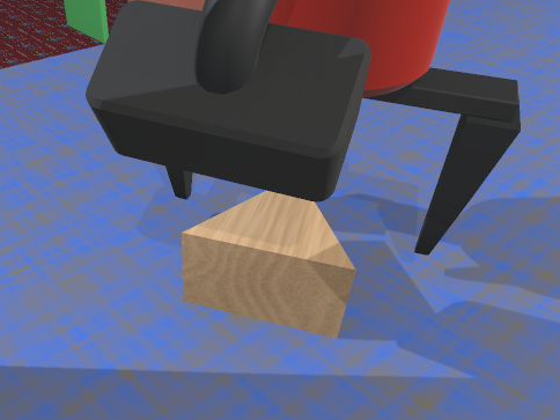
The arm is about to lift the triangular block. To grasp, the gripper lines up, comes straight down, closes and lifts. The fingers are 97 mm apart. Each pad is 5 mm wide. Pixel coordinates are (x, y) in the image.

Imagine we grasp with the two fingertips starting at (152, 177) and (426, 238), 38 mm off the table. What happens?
The fingers miss it, and close on air.
